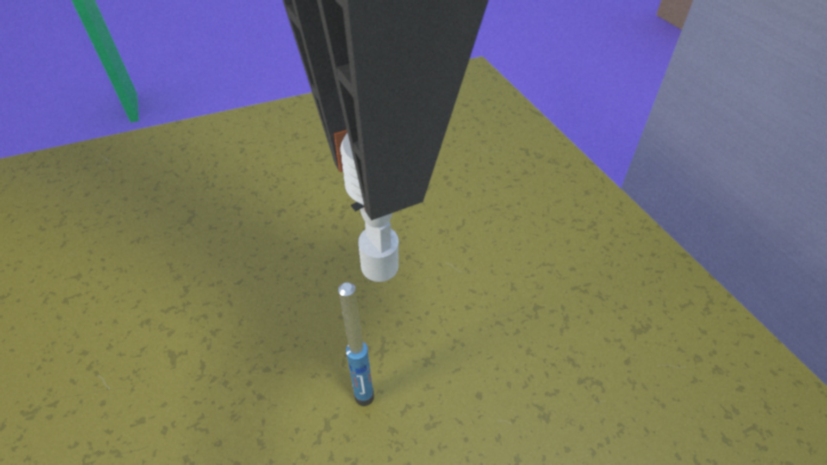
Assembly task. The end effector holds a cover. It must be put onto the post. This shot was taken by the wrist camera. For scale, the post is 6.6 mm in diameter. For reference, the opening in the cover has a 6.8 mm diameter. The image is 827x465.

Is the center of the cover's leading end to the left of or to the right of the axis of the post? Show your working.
Bottom at (379,266), post at (346,286)
Gap along the axis ≈ 8.1 mm
Pushed straight on, it lands at (380,279)
Its miss has a component of 35.1 px to the right
Scale that way ≈ 2.58 px/mm
Offset = 35.1 / 2.58 = 13.6 mm
So: Right
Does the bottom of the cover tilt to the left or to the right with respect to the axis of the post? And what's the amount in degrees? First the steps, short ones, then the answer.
Bottom at (379,266)
20 mm back along its center line: (378,235)
If it were straight, that would be at (376,229)
The difference has a component of 0.6 px to the right
At about 2.86 px/mm, that's 0.6 / 2.86 = 0.2 mm
Its top leans asin(0.2 / 20) = 1° that way, so its bottom points to the left
So: 1 deg left
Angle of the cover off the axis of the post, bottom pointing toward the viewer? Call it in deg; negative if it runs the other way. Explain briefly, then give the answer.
Bottom at (379,266)
20 mm back along its center line: (378,235)
If it were straight, that would be at (376,229)
The difference has a component of 5.3 px toward the viewer
At about 2.06 px/mm, that's 5.3 / 2.06 = 2.6 mm
Its top leans asin(2.6 / 20) = 7° that way, so its bottom points away from the viewer
So: -7
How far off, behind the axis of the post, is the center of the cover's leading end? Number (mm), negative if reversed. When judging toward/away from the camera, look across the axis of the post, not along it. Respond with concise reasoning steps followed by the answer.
Bottom at (379,266), post at (346,286)
Gap along the axis ≈ 8.1 mm
Pushed straight on, it lands at (380,279)
Its miss has a component of 3.1 px away from the viewer
Scale that way ≈ 2.02 px/mm
Offset = 3.1 / 2.02 = 1.5 mm
So: 1.5
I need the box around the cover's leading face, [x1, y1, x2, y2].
[361, 250, 398, 282]
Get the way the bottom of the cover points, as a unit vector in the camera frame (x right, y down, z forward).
[-0.03, 0.59, 0.81]
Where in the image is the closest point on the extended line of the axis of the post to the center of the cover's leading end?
(344,273)
